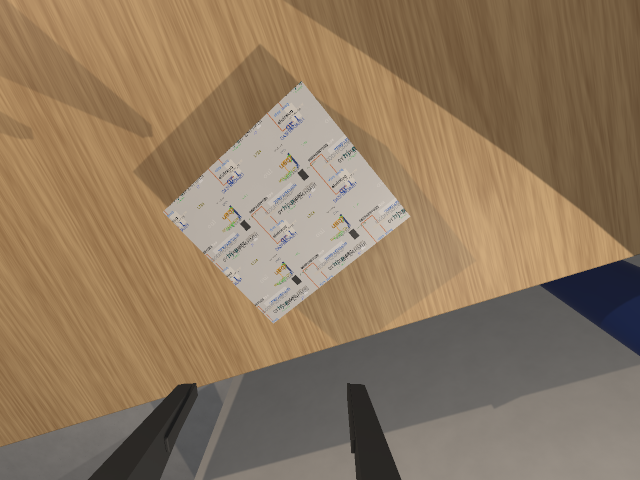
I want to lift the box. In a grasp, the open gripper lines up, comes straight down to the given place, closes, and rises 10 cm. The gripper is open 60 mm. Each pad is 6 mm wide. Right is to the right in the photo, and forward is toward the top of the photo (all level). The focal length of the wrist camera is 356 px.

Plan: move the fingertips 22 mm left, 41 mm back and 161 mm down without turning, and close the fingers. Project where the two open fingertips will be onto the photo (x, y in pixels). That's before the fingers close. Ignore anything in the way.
[241, 301] and [310, 301]

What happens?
It slips out as the fingers close.
